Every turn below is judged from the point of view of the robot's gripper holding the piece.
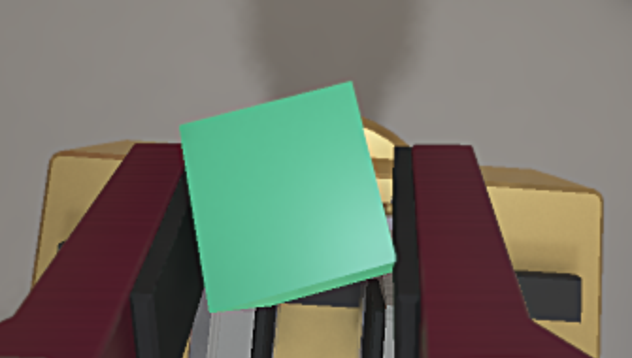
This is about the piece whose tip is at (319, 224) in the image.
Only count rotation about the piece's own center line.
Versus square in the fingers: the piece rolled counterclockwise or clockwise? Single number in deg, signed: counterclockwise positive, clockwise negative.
15
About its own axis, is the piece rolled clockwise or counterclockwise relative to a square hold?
Counterclockwise
